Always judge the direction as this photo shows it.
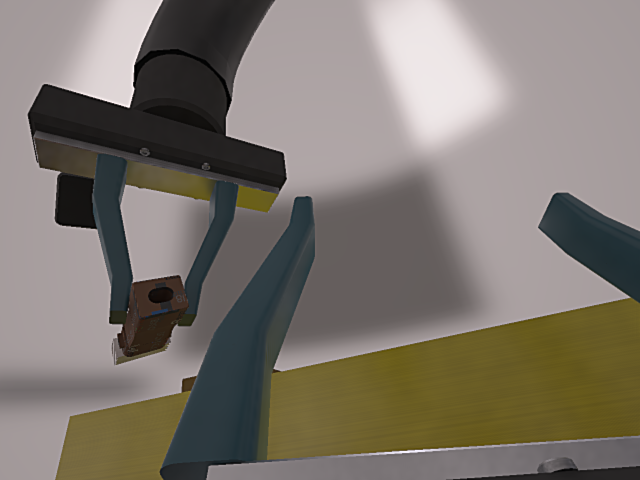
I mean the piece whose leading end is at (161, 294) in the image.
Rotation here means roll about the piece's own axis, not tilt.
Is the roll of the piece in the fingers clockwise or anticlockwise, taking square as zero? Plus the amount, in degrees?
Anticlockwise, 18.5 degrees
